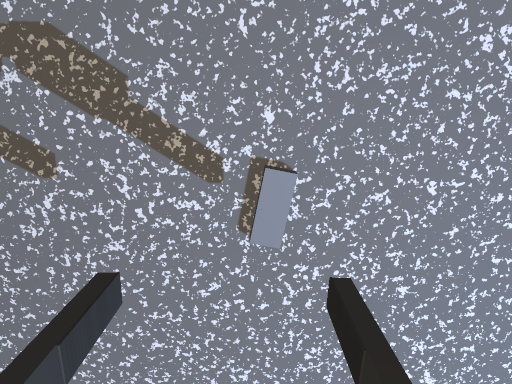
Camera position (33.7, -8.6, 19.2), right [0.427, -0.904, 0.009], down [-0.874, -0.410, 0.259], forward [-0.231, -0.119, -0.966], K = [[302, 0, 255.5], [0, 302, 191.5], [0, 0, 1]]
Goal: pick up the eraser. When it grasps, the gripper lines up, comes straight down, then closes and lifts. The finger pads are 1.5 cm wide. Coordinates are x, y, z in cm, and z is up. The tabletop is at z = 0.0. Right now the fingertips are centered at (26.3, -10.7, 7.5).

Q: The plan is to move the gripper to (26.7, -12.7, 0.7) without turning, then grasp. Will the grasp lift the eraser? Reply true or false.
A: true

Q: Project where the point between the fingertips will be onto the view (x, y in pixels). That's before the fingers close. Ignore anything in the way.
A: (264, 238)

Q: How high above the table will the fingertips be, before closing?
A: 0.7 cm

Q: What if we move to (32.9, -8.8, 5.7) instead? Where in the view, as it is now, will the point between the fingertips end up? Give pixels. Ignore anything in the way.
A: (249, 129)

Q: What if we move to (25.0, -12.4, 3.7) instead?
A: (249, 281)

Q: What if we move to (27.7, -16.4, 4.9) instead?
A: (338, 280)
